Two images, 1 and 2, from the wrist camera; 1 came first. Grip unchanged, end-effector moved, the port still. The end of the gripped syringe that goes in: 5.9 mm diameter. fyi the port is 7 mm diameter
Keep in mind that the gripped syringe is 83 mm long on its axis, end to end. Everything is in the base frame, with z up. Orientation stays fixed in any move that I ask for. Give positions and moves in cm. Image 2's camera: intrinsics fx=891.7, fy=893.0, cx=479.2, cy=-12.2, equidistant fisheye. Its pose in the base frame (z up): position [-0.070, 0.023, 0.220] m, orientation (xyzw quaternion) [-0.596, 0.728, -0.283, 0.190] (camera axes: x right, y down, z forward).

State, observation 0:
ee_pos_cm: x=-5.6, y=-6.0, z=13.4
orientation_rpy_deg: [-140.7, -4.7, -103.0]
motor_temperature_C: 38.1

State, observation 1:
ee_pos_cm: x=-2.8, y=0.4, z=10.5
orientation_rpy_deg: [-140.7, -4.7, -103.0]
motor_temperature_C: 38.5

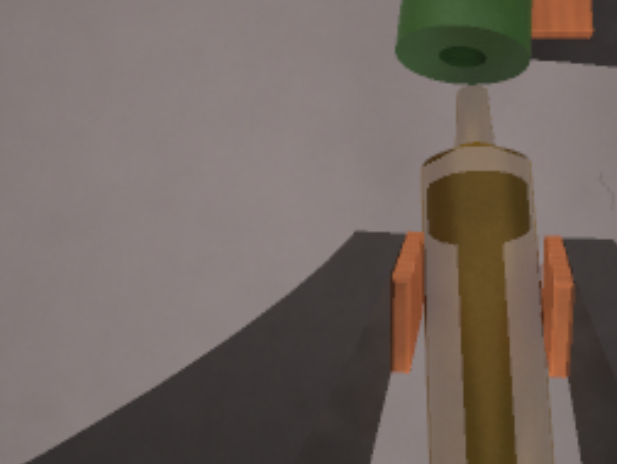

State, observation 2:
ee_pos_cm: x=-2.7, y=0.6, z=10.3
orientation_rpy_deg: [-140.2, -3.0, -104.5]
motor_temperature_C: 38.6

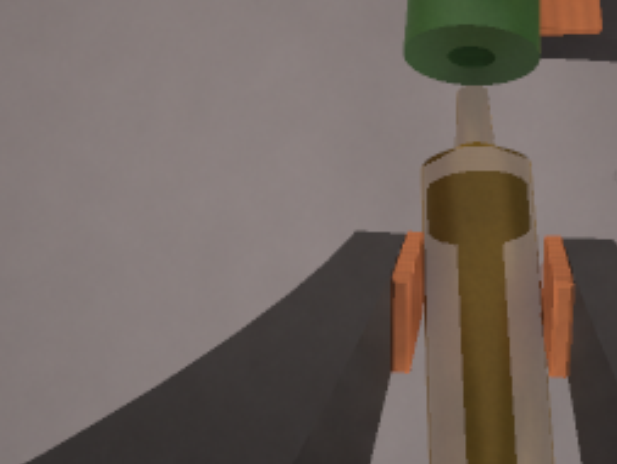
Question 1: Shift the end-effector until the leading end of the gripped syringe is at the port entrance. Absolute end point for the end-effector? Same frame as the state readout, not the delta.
x=-2.6, y=0.6, z=11.1

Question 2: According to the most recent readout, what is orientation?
[-140.2, -3.0, -104.5]

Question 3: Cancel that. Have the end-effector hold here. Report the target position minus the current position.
x=0.0, y=0.0, z=0.0

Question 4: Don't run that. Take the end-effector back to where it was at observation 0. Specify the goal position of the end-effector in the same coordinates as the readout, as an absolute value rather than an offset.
x=-5.6, y=-6.0, z=13.4
